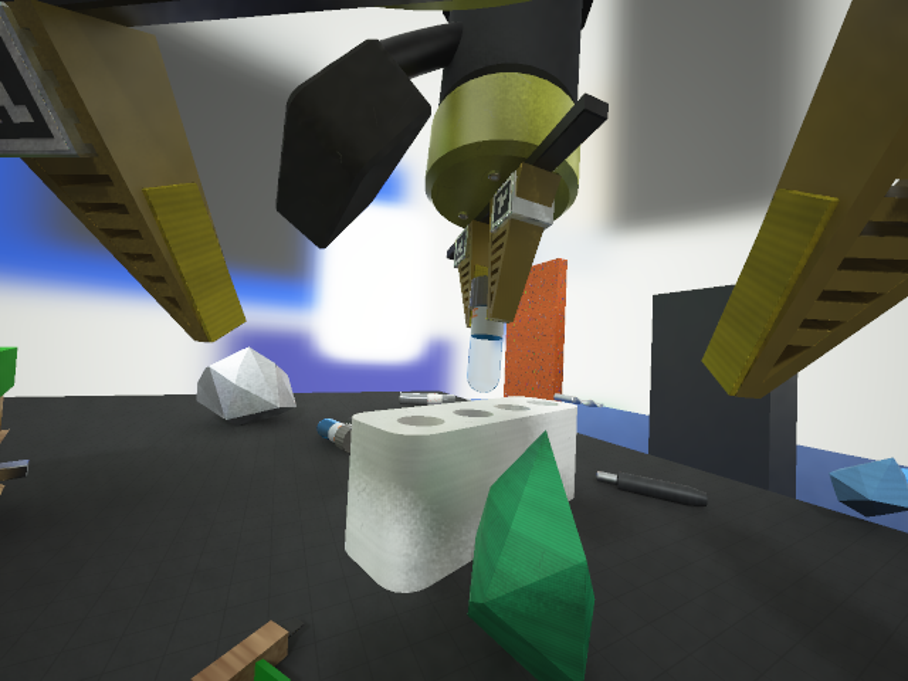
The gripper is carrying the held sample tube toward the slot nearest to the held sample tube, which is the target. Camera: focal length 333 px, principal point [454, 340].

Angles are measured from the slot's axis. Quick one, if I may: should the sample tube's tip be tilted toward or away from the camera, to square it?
Away

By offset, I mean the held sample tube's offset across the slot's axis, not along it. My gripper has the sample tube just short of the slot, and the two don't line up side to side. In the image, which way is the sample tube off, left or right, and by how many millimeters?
Right, 3.3 mm

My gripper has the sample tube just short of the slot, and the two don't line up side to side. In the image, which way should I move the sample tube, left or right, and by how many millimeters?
Left, 3.3 mm

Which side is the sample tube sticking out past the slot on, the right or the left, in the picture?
right

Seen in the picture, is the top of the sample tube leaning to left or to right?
right

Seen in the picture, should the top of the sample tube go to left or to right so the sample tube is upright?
left

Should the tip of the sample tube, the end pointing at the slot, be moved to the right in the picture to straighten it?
Yes
